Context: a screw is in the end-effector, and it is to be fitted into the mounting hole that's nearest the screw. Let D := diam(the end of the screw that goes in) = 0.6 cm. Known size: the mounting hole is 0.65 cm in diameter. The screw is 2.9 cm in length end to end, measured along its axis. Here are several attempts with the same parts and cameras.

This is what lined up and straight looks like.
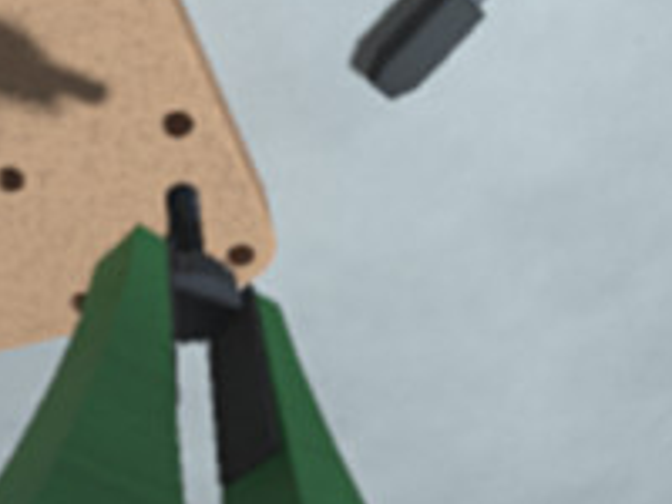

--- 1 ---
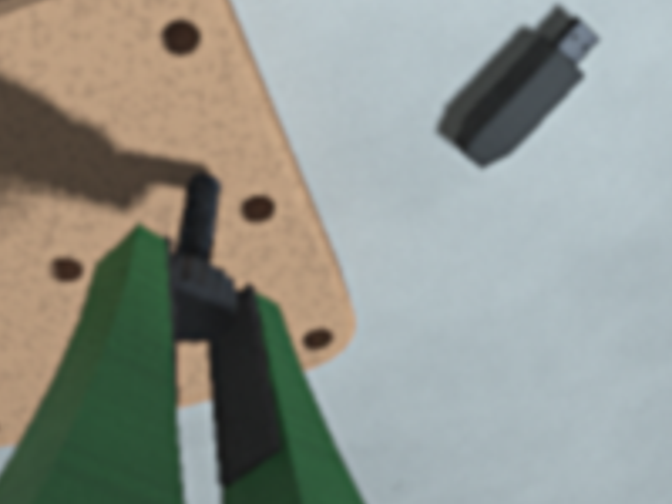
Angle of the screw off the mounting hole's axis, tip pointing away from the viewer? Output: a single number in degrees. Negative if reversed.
-5.2
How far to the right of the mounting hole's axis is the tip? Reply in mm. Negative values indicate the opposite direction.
-8.3
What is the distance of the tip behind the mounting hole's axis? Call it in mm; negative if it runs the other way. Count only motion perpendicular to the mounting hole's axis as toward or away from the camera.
-8.2
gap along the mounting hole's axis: 1.6 mm

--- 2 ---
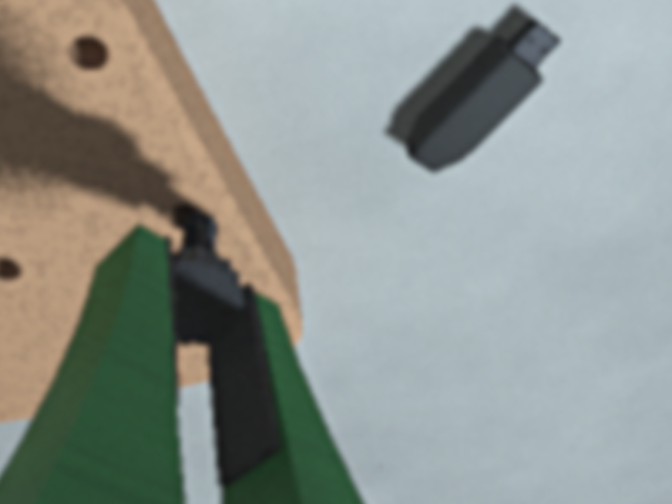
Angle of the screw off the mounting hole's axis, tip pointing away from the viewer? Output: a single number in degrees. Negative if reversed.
+18.3
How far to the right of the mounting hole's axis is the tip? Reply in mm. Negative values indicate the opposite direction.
+2.7
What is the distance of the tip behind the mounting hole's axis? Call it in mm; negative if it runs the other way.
+1.1
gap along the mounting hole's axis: 1.0 mm

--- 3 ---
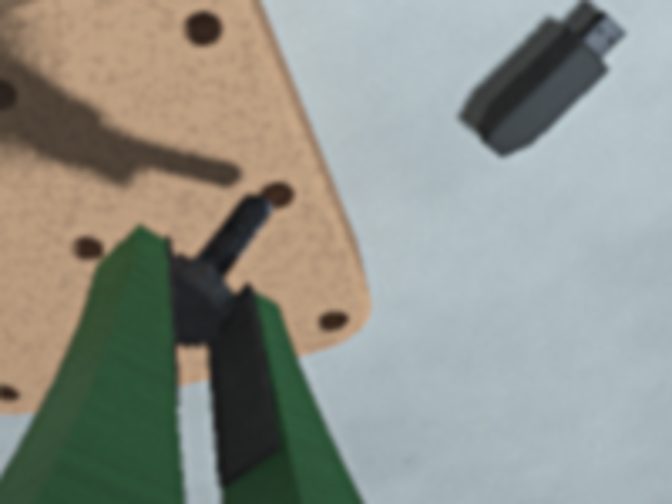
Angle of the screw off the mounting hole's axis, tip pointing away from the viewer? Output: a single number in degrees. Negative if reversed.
+7.3
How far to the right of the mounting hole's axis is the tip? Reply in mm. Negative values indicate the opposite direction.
-3.6
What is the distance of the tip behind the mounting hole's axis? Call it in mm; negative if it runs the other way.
-3.3
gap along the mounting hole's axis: 6.3 mm

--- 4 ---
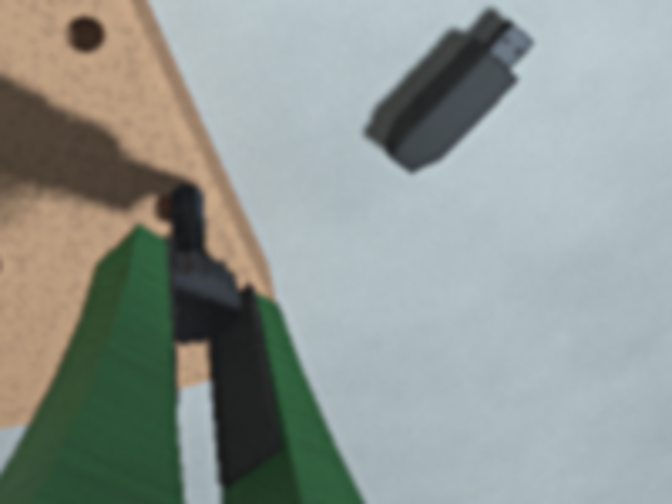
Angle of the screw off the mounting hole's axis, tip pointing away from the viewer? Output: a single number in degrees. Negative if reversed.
+0.5
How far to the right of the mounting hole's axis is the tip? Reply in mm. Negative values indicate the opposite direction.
+2.8
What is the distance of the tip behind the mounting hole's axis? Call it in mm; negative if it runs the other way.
-3.3
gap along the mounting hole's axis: 1.0 mm

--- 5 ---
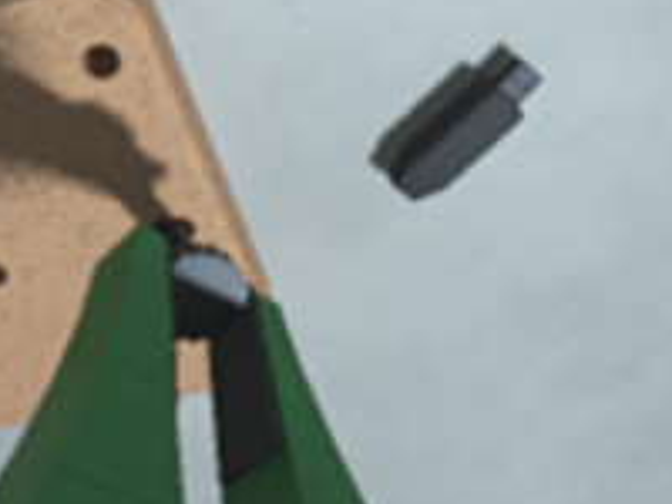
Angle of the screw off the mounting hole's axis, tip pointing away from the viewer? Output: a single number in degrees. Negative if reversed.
+19.1
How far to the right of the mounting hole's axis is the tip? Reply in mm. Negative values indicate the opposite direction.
-2.1
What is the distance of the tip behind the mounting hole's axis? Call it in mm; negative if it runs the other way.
-2.0
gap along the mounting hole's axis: 2.9 mm
